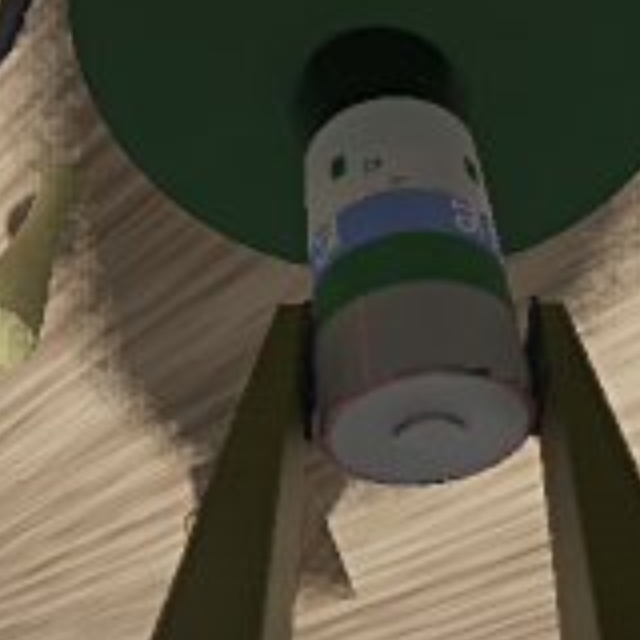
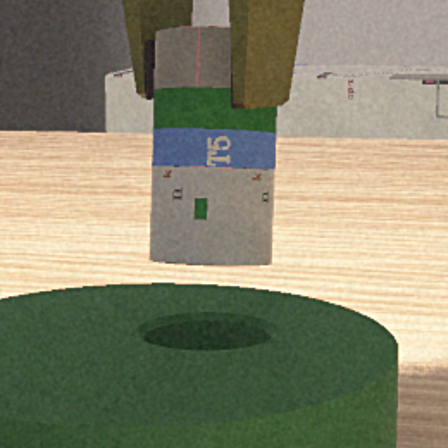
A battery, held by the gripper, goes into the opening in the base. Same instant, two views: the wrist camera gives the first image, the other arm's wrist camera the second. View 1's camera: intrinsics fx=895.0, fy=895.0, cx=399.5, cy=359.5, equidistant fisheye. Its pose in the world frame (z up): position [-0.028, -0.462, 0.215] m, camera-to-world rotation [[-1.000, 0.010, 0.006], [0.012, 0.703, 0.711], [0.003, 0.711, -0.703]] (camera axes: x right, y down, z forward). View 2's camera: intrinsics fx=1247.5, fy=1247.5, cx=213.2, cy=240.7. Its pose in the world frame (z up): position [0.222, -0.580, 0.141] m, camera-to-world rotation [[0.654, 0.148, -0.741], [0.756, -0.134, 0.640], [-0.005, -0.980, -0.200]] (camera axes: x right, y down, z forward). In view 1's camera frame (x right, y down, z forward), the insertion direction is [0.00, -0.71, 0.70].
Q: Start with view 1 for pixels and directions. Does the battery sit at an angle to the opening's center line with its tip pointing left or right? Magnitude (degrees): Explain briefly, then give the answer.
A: Tip at [390, 165]
50 mm back along its center line: [421, 374]
If it were straight, that would be at [389, 347]
The difference has a component of 33.3 px right
At about 6.53 px/mm, that's 33.3 / 6.53 = 5.1 mm
Its tail end leans asin(5.1 / 50) = 6° that way, so its tip points left
Answer: left, 6°
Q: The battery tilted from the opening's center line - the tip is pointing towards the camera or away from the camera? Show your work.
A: If it were straight, the battery would be seen about 33° from end-on
It's seen about 41° from end-on
Its tail end leans 41 - 33 = 8° away from the camera, so its tip points towards the camera
Answer: towards
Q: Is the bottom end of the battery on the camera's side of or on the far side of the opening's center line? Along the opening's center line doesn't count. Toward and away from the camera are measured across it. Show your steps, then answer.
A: View 1: tip at [390, 165], opening at [377, 104]
View 2: tip at [210, 262], opening at [206, 330]
Let g be the gap along the axis, d the offset away from view 1's camera, and s the offset to the right in view 1
s ≈ 2.9 mm
In view 1 it looks 11.6 mm out along the axis: 0.48 g + 0.87 d - 0.01 s = 11.6
In view 2 it looks 18.1 mm out along the axis: 0.96 g + 0.17 d + 0.21 s = 18.1
Solving: g = 17.6 mm, d = 3.7 mm
Answer: far side
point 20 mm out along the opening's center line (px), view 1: [376, 156]
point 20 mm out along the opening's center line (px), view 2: [206, 257]
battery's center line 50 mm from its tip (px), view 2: [216, 75]
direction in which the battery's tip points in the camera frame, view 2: [-0.03, 1.00, 0.04]
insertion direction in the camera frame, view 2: [0.00, 0.98, 0.20]
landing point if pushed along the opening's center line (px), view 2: [210, 325]
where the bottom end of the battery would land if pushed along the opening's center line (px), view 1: [391, 120]
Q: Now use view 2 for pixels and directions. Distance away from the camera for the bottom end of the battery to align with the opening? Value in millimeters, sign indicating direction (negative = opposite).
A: -4.5
